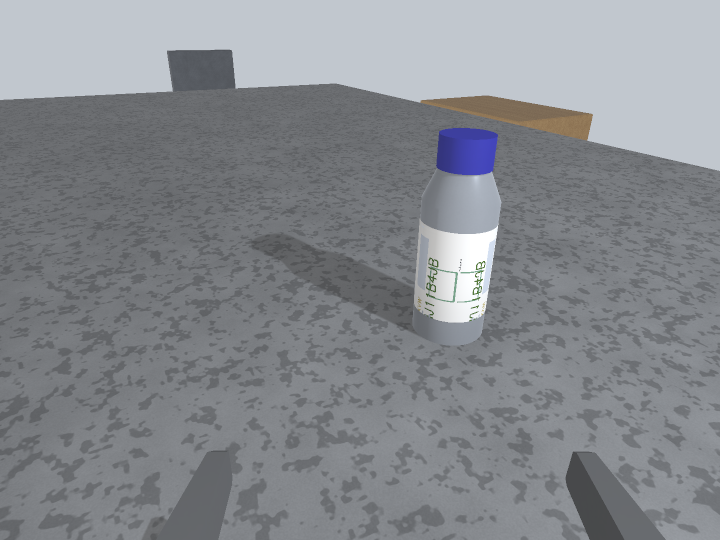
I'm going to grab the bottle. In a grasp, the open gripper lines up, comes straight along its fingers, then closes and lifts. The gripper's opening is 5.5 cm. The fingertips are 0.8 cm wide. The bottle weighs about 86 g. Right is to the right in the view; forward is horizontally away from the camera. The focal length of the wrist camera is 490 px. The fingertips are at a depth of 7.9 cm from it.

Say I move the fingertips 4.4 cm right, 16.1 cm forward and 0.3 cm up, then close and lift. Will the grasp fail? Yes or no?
Yes

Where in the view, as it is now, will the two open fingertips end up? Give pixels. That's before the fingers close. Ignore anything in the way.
[412, 172] and [532, 173]
